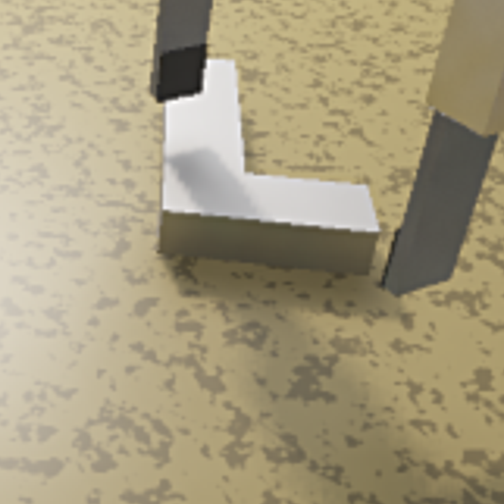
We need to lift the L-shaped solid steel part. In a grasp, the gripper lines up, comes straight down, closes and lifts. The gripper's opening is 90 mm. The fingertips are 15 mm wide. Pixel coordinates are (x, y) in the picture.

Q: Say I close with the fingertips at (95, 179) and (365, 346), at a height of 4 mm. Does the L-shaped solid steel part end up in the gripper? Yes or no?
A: No
